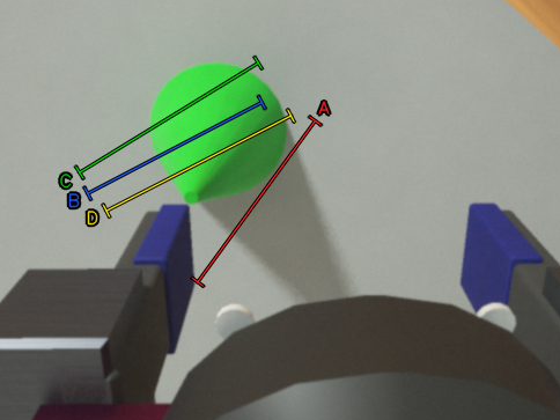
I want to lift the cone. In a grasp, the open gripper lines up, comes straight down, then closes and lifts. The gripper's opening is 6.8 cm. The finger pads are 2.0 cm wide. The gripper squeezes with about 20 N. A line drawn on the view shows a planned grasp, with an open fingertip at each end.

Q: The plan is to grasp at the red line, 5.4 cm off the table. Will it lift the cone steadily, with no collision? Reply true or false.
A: false
